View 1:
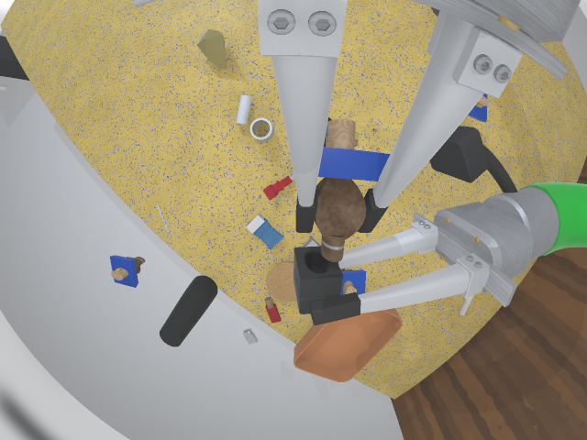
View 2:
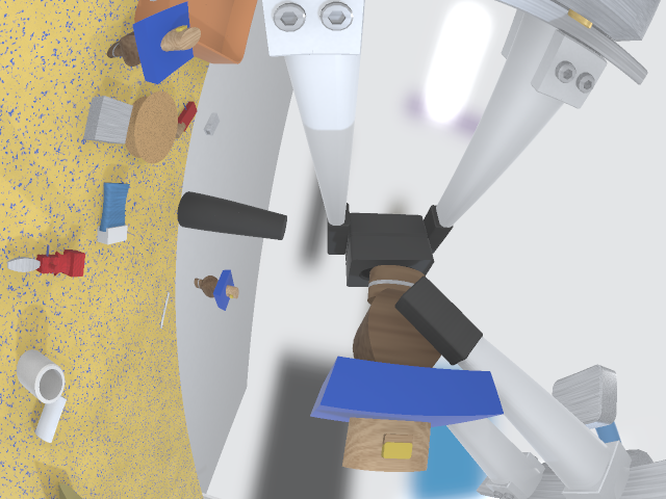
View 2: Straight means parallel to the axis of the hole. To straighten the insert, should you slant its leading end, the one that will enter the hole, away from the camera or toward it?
toward

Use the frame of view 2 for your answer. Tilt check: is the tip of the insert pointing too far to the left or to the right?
right

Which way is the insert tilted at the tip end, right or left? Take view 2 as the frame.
Right

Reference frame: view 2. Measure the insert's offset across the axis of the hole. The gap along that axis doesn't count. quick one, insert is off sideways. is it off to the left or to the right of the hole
to the right

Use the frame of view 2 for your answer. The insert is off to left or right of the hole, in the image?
Right

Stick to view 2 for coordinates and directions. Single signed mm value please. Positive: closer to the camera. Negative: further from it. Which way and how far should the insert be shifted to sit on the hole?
-7.1

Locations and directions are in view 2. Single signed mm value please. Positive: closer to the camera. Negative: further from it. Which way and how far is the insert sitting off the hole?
7.1

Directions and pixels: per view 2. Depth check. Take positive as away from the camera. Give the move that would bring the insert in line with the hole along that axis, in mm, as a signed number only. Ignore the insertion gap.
+7.1

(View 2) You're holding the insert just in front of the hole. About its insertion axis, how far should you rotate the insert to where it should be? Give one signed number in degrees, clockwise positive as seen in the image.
-4°

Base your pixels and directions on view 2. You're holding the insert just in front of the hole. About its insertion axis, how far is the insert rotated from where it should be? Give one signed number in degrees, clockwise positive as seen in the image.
+4°

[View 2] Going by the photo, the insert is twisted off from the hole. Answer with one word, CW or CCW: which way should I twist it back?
CCW
